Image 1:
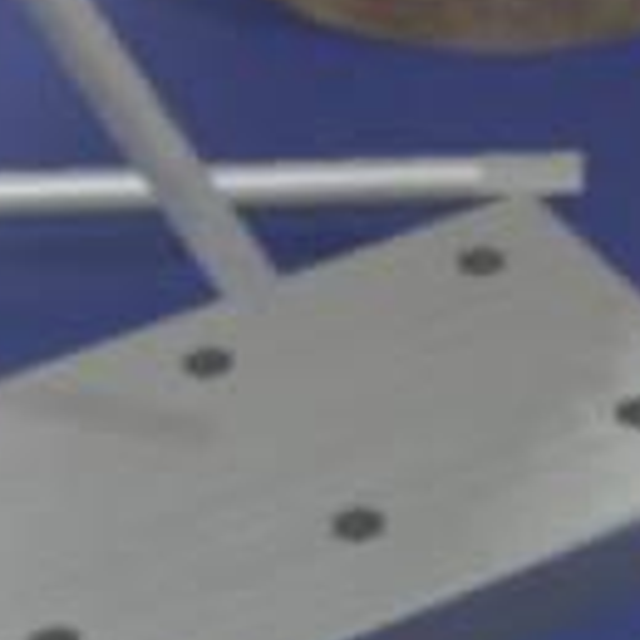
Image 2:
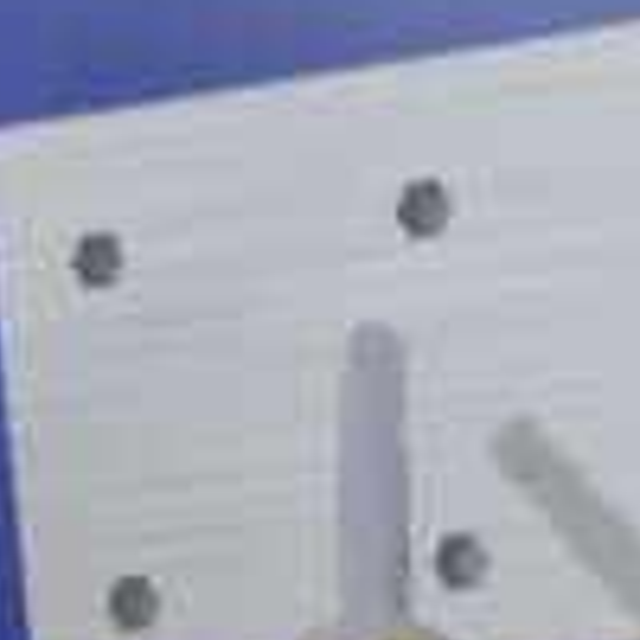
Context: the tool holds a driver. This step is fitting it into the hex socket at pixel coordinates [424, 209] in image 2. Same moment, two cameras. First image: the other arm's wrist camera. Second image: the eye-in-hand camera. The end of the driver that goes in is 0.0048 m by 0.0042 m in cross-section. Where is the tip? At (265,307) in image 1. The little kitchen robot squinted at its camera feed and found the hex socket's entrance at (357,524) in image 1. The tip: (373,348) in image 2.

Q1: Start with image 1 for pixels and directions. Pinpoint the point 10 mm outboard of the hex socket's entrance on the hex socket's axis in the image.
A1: (347,430)

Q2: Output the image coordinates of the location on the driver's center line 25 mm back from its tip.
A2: (93,57)

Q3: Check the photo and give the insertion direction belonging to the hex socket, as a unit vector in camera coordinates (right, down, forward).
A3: [0.00, 0.70, 0.72]

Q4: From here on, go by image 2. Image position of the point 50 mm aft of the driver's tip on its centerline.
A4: (373,551)

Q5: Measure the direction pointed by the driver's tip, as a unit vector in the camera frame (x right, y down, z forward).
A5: [-0.08, -0.37, 0.93]

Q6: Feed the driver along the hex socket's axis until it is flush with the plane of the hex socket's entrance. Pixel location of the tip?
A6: (446,364)

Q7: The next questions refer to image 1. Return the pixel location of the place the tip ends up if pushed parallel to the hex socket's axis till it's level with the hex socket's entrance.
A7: (284,452)

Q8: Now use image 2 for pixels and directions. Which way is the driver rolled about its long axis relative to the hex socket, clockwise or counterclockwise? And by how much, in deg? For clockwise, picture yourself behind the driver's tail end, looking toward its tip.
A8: Clockwise, 2°

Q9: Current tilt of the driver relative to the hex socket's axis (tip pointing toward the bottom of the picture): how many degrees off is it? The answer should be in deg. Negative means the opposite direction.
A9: -13

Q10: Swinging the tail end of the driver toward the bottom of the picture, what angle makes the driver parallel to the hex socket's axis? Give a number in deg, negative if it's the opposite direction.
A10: -13

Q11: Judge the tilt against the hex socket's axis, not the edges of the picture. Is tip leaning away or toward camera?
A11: away

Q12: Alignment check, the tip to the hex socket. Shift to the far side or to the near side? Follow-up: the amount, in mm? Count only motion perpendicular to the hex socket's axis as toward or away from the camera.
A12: Far side, 5 mm

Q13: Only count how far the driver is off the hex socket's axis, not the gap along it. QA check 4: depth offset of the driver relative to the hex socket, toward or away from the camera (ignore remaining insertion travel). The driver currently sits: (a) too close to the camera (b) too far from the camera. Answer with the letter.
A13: a

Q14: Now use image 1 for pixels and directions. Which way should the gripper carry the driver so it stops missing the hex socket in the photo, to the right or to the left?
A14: It should carry it to the right.

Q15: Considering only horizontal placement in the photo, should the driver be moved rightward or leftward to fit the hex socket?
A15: It should be moved rightward.
